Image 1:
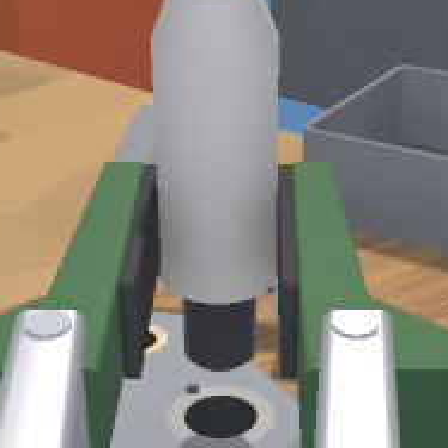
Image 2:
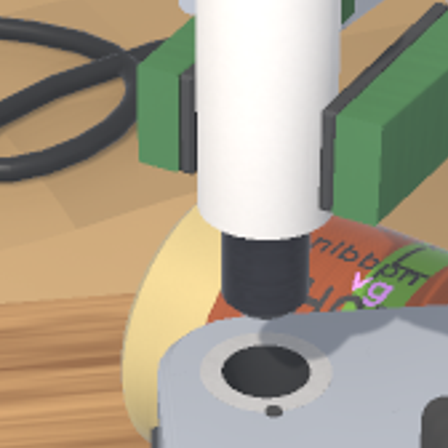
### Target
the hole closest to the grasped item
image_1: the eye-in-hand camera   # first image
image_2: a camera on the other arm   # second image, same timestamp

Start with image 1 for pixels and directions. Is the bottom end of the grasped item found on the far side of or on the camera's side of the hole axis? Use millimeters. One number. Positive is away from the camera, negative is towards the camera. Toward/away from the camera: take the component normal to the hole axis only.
0.1
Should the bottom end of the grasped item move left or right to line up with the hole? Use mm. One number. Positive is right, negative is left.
-0.1
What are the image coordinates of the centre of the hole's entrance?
[220, 416]
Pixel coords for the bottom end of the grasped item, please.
[220, 357]
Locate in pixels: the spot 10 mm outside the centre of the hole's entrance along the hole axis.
[219, 360]
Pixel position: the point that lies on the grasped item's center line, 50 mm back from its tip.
[214, 24]
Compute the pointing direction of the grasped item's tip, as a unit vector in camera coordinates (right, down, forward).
[0.00, 0.89, 0.46]
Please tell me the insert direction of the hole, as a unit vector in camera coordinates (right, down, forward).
[0.00, 0.90, 0.44]
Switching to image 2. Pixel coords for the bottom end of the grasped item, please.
[265, 302]
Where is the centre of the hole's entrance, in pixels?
[266, 371]
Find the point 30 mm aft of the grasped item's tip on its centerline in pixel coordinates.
[267, 82]
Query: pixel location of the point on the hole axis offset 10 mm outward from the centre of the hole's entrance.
[266, 304]
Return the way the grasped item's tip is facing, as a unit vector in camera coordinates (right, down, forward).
[0.03, 0.86, 0.52]
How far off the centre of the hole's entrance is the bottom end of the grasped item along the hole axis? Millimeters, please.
10.4 mm
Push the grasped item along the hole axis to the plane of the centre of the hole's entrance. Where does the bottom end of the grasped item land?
[264, 371]
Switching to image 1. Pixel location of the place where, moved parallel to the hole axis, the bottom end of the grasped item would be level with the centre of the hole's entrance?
[221, 416]
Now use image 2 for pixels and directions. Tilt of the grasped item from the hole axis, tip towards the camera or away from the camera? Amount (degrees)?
Towards, 1°
